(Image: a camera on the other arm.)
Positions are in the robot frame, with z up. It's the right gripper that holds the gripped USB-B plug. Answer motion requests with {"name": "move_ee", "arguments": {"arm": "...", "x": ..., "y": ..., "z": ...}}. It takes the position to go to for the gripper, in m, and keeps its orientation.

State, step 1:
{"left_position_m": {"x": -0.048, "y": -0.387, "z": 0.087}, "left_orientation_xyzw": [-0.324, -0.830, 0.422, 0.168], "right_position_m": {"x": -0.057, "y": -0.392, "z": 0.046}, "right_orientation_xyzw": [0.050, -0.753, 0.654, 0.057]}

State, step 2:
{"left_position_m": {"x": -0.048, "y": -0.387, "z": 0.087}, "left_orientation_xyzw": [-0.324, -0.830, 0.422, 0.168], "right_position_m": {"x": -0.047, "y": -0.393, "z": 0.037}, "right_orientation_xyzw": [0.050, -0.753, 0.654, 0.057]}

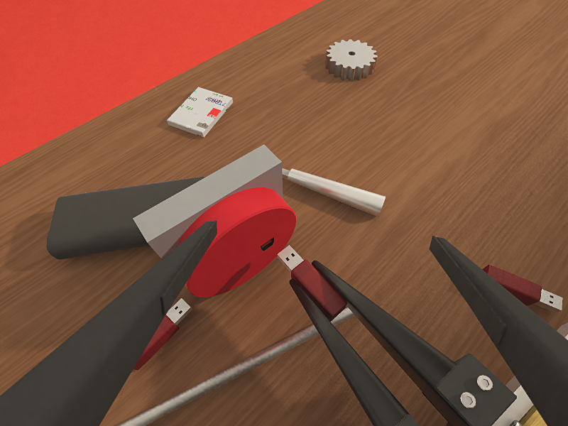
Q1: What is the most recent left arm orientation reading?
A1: [-0.324, -0.830, 0.422, 0.168]

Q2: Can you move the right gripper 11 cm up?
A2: {"name": "move_ee", "arguments": {"arm": "right", "x": -0.047, "y": -0.393, "z": 0.147}}
